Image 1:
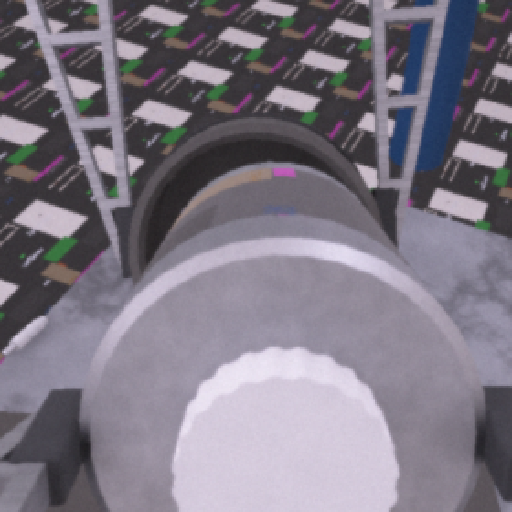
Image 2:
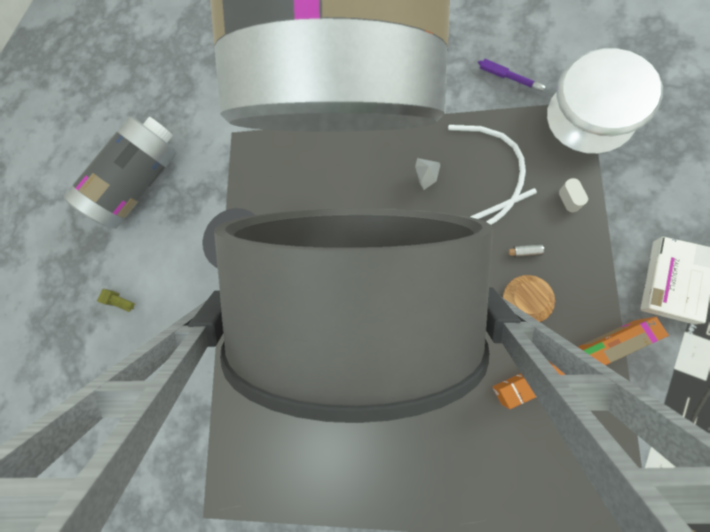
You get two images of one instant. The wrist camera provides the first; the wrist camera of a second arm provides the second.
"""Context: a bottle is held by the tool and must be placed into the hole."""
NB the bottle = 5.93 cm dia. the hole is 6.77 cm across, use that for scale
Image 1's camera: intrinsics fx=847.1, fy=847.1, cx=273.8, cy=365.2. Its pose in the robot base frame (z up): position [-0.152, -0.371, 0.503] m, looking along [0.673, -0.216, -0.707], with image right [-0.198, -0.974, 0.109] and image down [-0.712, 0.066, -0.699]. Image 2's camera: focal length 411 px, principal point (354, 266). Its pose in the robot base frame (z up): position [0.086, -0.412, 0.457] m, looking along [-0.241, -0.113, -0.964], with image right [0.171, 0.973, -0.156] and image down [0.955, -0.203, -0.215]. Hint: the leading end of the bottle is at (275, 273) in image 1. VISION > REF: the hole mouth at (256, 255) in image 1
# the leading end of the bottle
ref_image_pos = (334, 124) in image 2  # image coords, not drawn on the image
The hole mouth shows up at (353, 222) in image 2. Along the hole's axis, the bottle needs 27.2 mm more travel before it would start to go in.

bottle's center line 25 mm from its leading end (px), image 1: (276, 295)
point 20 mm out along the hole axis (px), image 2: (353, 151)
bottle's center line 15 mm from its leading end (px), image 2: (332, 64)
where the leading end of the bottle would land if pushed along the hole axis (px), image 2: (335, 223)
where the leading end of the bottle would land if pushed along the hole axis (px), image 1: (274, 253)
